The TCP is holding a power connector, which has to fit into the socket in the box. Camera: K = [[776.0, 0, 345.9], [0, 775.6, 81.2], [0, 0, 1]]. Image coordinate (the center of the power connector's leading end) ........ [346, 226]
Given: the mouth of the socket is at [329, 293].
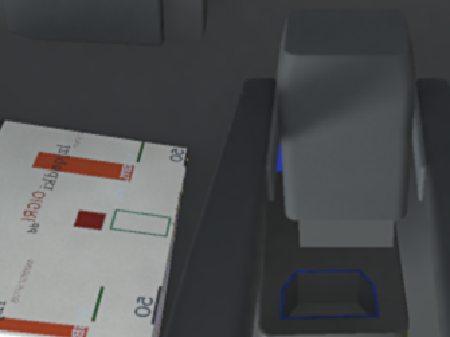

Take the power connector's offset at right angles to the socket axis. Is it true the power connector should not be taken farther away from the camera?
Yes
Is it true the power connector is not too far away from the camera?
No
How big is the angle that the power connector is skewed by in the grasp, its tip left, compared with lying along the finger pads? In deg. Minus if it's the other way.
0
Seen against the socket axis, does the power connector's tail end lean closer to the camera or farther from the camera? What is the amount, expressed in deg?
3° closer
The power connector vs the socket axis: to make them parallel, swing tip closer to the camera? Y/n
Yes
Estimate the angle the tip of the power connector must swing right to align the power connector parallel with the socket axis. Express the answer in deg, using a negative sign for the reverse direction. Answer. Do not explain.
-1
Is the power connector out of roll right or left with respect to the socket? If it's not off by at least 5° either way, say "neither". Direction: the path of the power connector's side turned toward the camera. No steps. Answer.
neither
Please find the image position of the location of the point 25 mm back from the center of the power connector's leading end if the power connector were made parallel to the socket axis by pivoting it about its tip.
[349, 136]
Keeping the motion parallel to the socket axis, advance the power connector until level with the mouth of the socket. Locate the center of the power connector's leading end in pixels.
[344, 280]
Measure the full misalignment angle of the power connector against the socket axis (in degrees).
3
